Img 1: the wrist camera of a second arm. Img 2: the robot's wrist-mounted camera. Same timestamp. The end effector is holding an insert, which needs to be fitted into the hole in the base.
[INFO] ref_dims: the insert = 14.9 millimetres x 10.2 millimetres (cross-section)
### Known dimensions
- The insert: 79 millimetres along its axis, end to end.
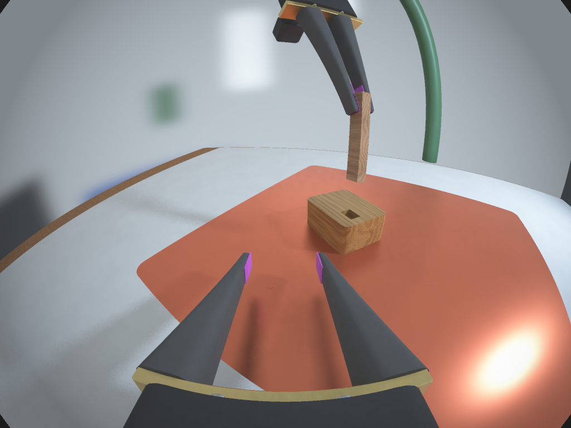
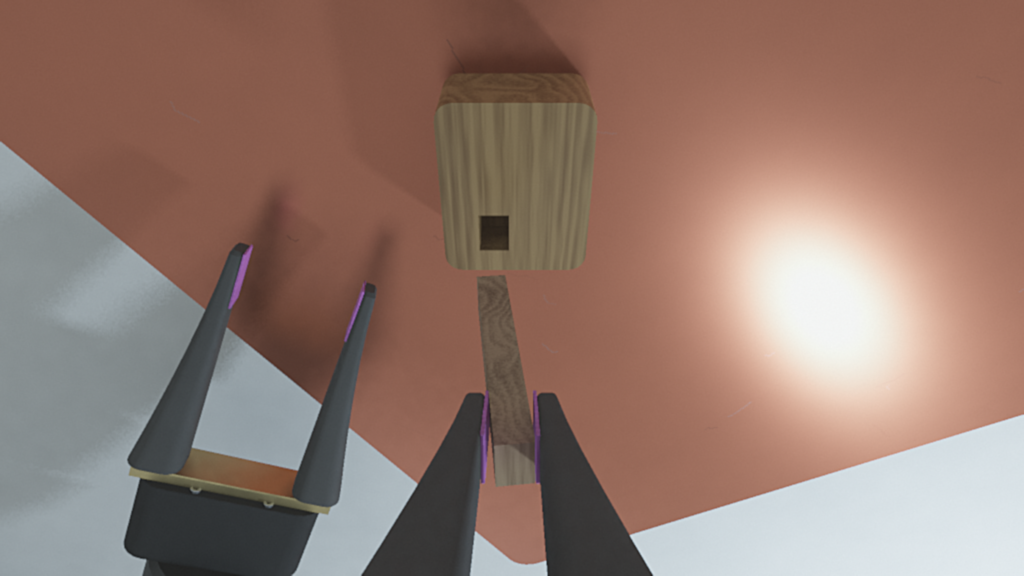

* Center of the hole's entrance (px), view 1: [350, 214]
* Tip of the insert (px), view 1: [355, 180]
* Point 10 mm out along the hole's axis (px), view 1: [351, 205]
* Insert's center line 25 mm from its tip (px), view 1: [357, 153]
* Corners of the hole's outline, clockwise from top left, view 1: [340, 212], [349, 209], [360, 216], [350, 219]
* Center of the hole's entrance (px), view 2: [494, 233]
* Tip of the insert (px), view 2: [491, 293]
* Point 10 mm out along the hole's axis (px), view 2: [493, 247]
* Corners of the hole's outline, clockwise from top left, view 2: [478, 215], [508, 215], [509, 250], [479, 250]
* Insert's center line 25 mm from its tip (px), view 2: [497, 334]
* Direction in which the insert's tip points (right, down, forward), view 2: [-0.11, -0.53, 0.84]
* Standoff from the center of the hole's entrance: 36.2 mm
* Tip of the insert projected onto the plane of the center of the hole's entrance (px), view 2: [494, 238]
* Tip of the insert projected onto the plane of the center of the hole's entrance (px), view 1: [351, 215]

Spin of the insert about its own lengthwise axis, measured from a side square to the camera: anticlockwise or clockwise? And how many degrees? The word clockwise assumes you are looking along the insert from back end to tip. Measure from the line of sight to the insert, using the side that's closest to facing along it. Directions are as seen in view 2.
5.1° clockwise

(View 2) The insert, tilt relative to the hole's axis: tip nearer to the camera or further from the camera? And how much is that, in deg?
5.9° further

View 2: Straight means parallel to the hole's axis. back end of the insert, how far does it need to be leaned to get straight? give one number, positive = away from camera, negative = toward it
+5.9°

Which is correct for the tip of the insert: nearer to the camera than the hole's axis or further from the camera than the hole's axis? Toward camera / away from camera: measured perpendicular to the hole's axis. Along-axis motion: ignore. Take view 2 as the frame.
Further

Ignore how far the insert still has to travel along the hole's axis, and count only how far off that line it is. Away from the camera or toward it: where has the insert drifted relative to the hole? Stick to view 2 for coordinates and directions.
Away from it

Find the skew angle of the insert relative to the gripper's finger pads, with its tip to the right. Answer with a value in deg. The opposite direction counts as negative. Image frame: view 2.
-6.2

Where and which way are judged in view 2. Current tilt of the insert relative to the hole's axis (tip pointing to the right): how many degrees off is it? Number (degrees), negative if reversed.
-5.9

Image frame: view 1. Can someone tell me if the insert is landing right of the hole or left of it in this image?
It's landing right of it.

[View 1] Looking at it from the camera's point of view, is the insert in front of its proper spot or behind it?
front
